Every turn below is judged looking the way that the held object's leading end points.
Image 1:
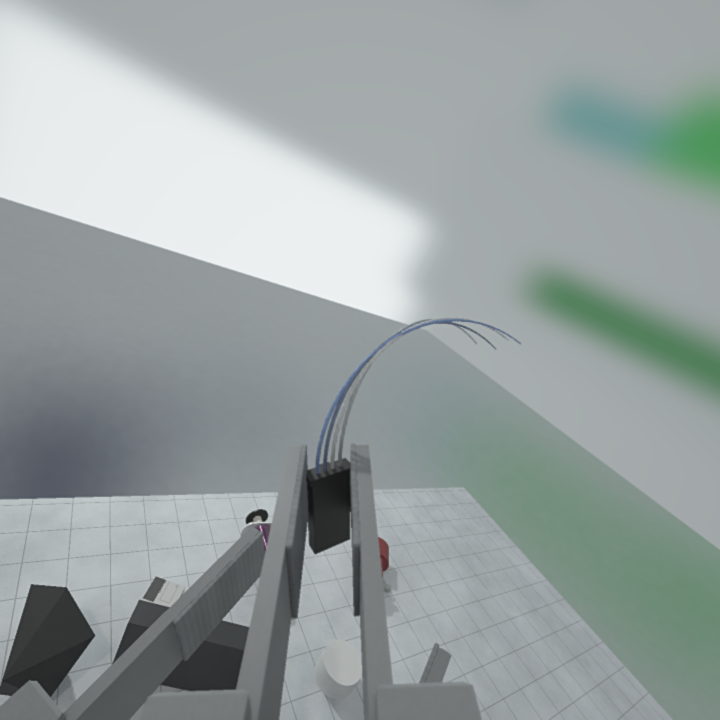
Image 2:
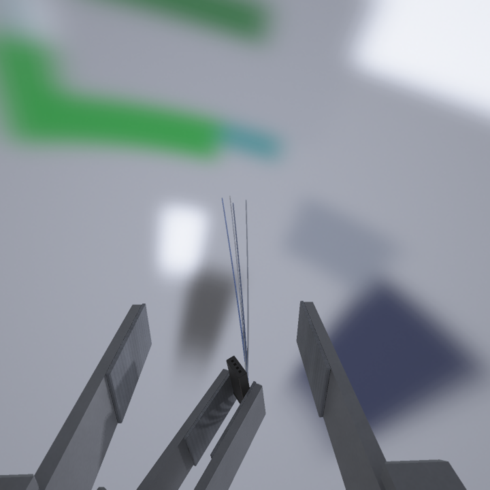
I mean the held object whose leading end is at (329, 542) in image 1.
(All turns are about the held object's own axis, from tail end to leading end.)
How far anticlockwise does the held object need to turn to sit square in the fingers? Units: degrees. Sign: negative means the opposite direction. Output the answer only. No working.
-28
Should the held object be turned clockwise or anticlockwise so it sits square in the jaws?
clockwise
